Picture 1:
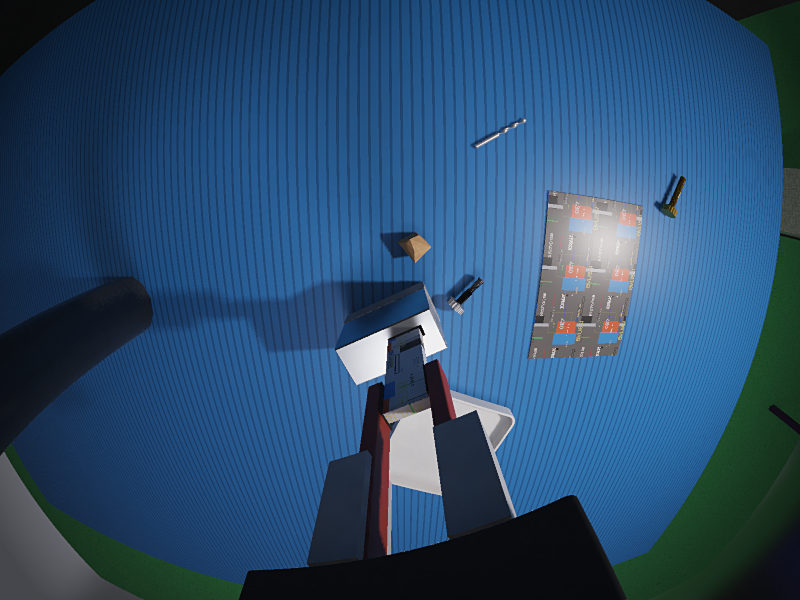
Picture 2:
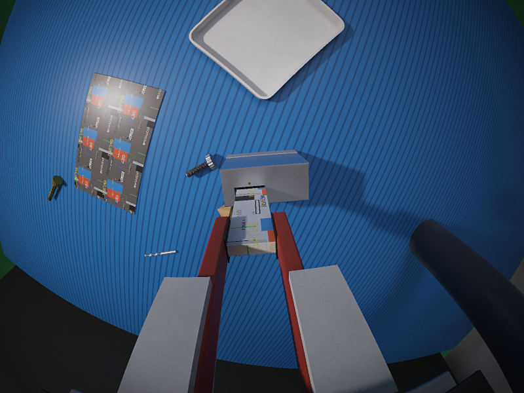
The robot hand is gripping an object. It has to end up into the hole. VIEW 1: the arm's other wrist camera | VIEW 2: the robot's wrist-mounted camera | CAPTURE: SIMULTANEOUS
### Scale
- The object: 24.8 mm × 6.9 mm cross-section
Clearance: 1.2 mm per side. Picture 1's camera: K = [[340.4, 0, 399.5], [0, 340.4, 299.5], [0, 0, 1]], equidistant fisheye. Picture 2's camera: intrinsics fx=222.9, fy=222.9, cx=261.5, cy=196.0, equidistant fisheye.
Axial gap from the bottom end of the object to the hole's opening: 1.9 mm
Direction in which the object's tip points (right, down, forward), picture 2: [-0.05, -0.35, 0.94]
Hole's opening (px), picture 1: (406, 337)
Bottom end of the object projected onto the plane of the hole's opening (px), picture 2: (251, 191)
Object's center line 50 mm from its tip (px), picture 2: (251, 217)
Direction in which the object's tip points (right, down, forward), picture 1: [-0.01, -0.30, 0.95]
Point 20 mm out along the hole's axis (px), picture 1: (407, 348)
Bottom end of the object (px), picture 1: (405, 338)
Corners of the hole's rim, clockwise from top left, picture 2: (234, 187), (265, 185), (265, 195), (235, 197)
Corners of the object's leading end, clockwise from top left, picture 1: (387, 341), (418, 327), (422, 335), (391, 349)
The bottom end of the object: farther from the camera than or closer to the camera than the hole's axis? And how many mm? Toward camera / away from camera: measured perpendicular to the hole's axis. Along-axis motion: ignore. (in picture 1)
Farther, 0.3 mm
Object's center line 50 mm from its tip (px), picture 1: (406, 372)
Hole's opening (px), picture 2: (250, 191)
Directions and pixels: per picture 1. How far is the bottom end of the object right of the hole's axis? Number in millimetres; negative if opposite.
-1.1
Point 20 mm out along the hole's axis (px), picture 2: (249, 199)
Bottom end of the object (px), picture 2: (251, 192)
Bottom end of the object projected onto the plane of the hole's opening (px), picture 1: (405, 337)
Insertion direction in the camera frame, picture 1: [-0.01, -0.30, 0.96]
